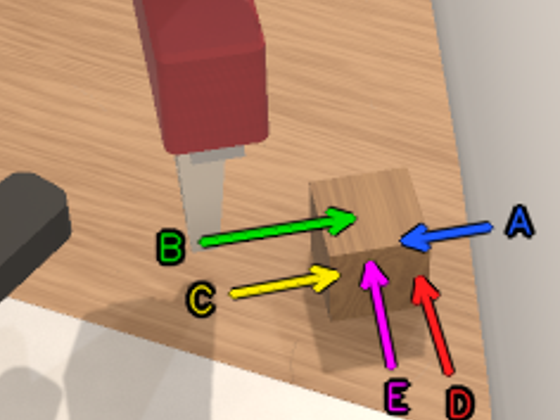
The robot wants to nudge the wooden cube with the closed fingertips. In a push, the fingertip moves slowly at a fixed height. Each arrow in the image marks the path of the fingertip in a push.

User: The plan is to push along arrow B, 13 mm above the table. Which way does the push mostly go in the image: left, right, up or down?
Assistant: right

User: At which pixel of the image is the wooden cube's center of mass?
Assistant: [368, 244]

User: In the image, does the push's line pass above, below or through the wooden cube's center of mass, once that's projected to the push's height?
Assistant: Above it

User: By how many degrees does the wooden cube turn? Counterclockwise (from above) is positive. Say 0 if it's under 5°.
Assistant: -24
